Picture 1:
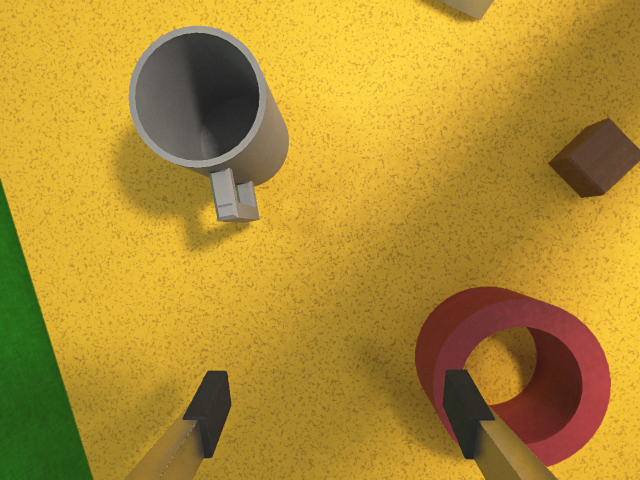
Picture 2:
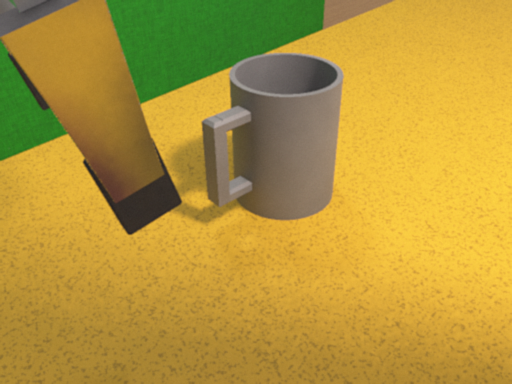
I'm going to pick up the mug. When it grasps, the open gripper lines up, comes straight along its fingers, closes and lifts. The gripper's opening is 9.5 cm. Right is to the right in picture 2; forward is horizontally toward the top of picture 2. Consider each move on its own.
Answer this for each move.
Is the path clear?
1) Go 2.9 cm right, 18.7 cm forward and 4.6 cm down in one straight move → No.
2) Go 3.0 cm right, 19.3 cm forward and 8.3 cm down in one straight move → No.
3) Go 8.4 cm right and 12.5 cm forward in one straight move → Yes.
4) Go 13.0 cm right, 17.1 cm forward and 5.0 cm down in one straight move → No.
